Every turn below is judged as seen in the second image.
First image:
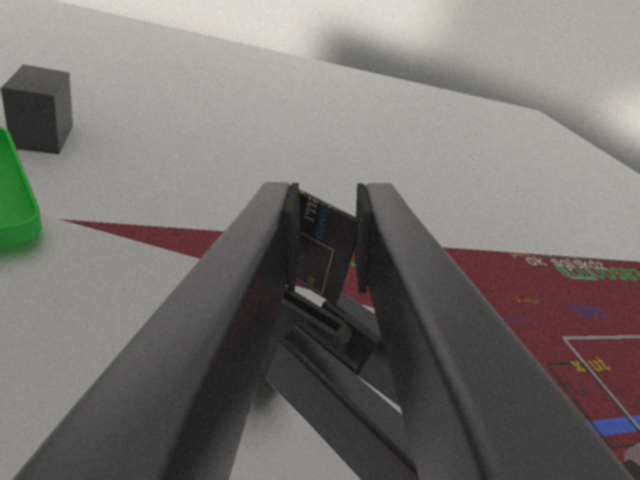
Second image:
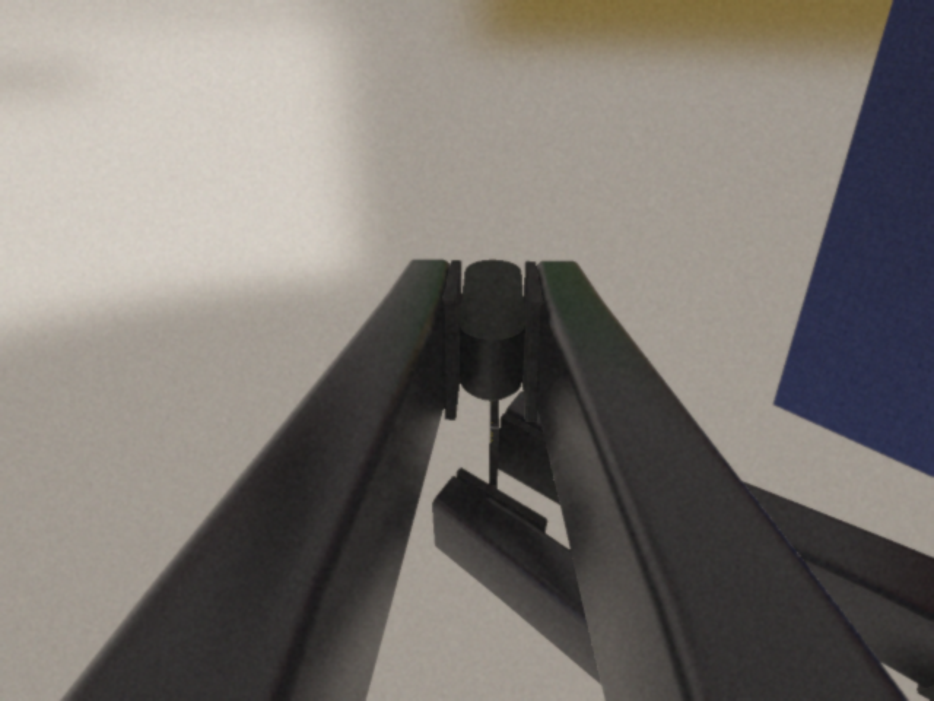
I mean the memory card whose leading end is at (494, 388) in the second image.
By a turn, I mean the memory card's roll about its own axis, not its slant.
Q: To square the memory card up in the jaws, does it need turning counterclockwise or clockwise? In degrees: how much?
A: clockwise, 33°
